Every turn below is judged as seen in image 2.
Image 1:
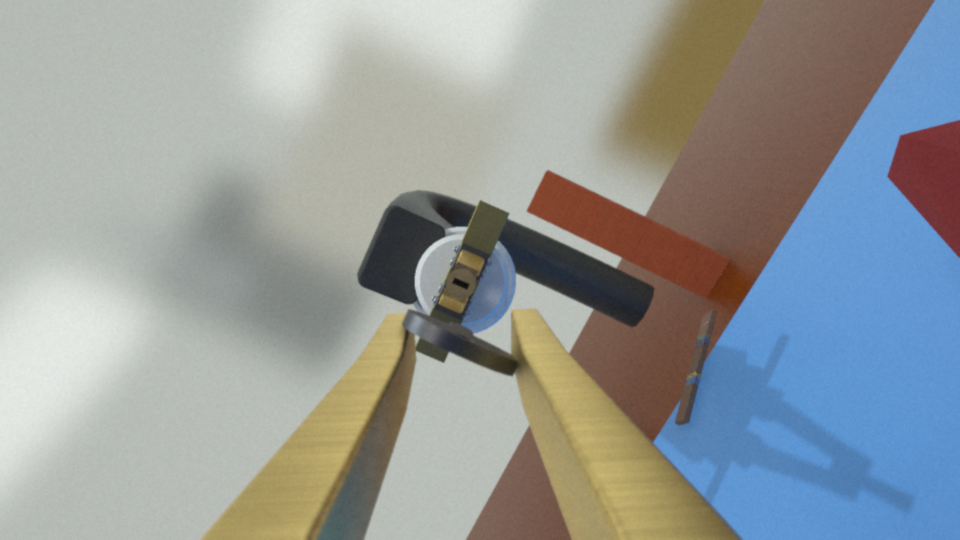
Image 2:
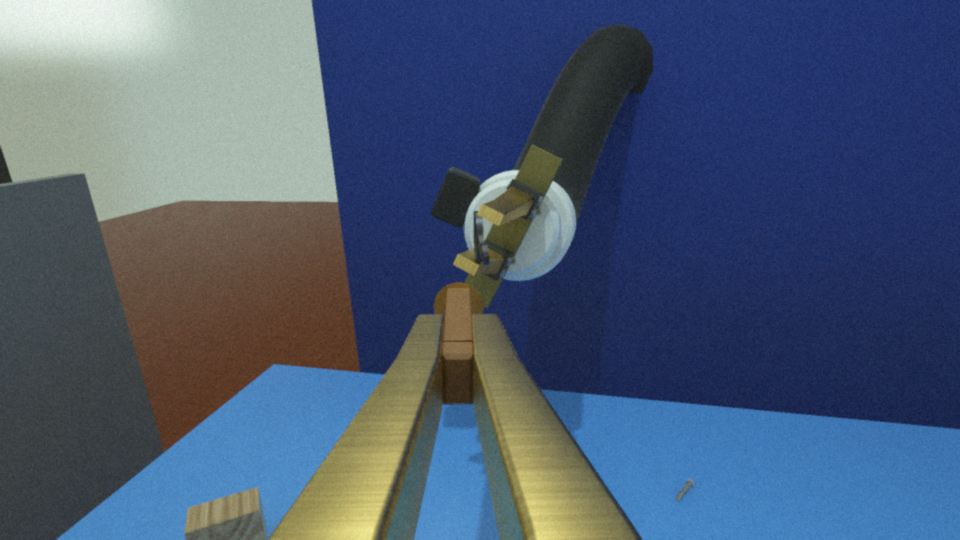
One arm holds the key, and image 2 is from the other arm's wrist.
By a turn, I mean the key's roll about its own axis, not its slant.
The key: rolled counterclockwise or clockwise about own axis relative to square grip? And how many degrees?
Counterclockwise, 27°

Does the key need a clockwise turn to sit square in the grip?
Yes
